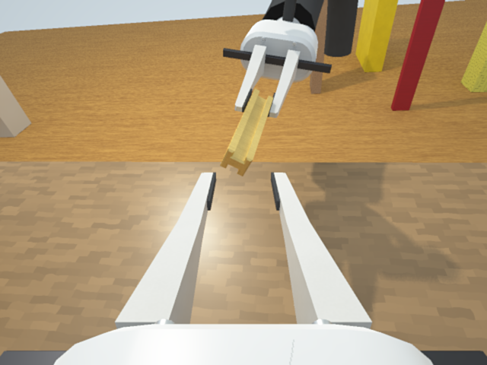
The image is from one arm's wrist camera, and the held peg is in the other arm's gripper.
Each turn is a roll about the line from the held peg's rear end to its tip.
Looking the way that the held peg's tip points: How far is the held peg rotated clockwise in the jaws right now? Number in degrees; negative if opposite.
-19
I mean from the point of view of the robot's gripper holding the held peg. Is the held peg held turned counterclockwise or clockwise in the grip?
counterclockwise
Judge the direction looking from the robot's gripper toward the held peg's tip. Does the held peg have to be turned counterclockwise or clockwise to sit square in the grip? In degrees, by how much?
19° clockwise
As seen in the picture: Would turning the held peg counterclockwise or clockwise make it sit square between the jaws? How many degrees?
19° counterclockwise
